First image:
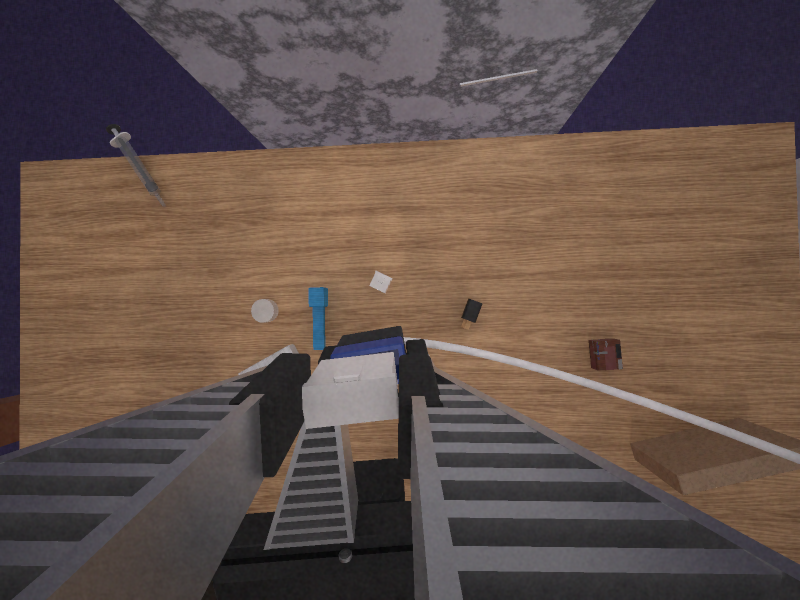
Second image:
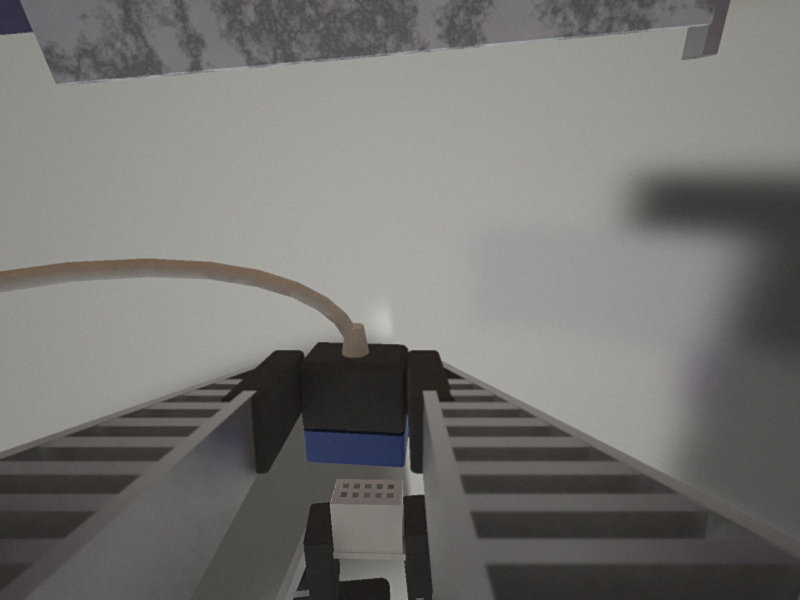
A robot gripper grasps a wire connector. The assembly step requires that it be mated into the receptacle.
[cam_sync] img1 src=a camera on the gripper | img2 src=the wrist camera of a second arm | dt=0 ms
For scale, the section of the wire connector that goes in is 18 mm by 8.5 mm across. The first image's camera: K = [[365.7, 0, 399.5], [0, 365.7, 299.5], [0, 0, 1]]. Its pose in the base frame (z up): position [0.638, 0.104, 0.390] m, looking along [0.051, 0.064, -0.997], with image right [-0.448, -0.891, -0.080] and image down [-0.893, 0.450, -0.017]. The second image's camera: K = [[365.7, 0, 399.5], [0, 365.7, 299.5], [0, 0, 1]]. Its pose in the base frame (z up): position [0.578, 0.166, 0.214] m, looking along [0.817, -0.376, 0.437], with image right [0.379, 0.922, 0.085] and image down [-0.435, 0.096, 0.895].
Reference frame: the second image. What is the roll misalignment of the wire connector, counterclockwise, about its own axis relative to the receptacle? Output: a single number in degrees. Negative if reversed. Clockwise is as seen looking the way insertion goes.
-3
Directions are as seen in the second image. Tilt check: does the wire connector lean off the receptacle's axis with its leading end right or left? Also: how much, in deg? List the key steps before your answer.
Leading end at (367, 490)
10 mm back along its center line: (369, 521)
If it were straight, that would be at (368, 521)
The difference has a component of 0.4 px right
At about 3.76 px/mm, that's 0.4 / 3.76 = 0.1 mm
Its back end leans asin(0.1 / 10) = 1° that way, so its leading end points left
Answer: left, 1°
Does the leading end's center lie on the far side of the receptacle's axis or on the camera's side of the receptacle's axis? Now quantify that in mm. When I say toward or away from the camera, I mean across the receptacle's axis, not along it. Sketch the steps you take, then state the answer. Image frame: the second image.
The second image: leading end at (367, 490), receptacle at (360, 447)
The first image: leading end at (359, 372), receptacle at (369, 368)
Let g be the gap along the axis, d the offset away from the second image's camera, and s the offset to the right in the second image
s ≈ 1.4 mm
In the second image it looks 10.7 mm out along the axis: 0.8 g - 0.61 d + 0.01 s = 10.7
In the first image it looks 1.2 mm out along the axis: 0.34 g - 0.93 d + 0.15 s = 1.2
Solving: g = 17.4 mm, d = 5.3 mm
Answer: far side, 5.3 mm
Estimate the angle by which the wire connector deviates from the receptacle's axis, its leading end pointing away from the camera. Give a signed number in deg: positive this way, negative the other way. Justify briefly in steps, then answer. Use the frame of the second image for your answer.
Leading end at (367, 490)
10 mm back along its center line: (369, 521)
If it were straight, that would be at (368, 521)
The difference has a component of 0.1 px towards the camera
At about 3.15 px/mm, that's 0.1 / 3.15 = 0.0 mm
Its back end leans asin(0.0 / 10) = 0° that way
Answer: 0
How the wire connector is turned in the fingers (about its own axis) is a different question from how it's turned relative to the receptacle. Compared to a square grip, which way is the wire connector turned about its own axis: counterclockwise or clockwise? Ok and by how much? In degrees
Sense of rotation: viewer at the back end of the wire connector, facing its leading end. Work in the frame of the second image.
counterclockwise, 8°
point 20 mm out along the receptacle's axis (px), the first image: (363, 396)
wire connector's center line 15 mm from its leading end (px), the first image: (351, 397)
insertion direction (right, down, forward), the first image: [-0.01, -0.16, 0.99]
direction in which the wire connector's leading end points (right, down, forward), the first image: [0.00, -0.16, 0.99]
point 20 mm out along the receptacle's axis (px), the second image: (363, 515)
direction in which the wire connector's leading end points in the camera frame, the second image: [-0.02, -0.96, -0.27]
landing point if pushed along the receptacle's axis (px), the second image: (365, 432)
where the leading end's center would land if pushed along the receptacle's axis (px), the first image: (365, 351)
